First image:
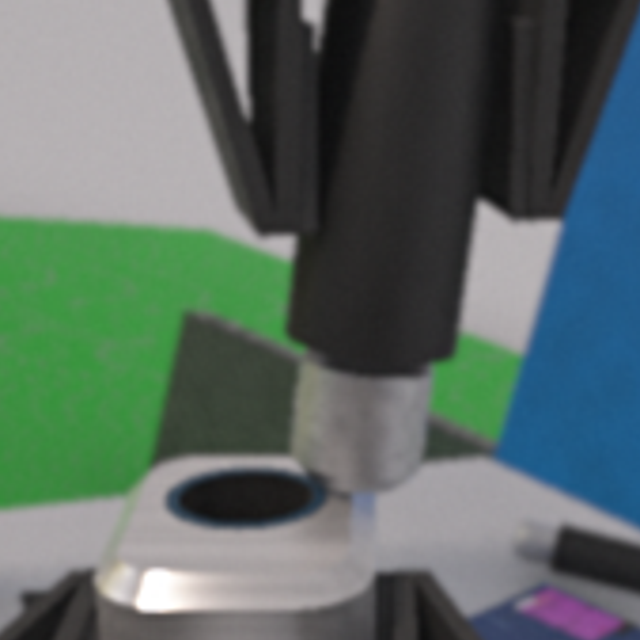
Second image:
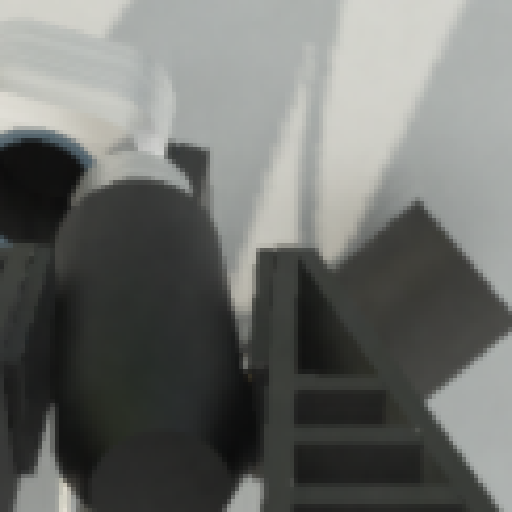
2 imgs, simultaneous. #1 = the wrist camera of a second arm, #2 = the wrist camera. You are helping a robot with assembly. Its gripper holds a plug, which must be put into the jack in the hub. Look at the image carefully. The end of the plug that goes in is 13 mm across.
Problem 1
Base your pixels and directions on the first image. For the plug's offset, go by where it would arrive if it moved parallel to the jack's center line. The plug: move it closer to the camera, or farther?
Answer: Closer

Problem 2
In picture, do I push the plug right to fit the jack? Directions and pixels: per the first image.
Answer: No

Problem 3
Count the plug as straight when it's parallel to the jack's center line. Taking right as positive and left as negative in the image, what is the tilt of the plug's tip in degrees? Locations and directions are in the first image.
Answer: -8°

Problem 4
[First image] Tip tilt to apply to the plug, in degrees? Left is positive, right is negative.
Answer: -8°

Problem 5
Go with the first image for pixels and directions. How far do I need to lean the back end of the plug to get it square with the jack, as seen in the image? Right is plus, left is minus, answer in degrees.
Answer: -8°

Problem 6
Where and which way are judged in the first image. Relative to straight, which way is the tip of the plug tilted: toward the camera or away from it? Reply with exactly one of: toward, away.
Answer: toward

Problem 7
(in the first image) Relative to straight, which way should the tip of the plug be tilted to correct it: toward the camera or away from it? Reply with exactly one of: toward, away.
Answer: away

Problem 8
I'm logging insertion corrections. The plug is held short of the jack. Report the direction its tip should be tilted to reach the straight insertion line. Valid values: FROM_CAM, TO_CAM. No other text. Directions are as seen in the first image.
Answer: FROM_CAM
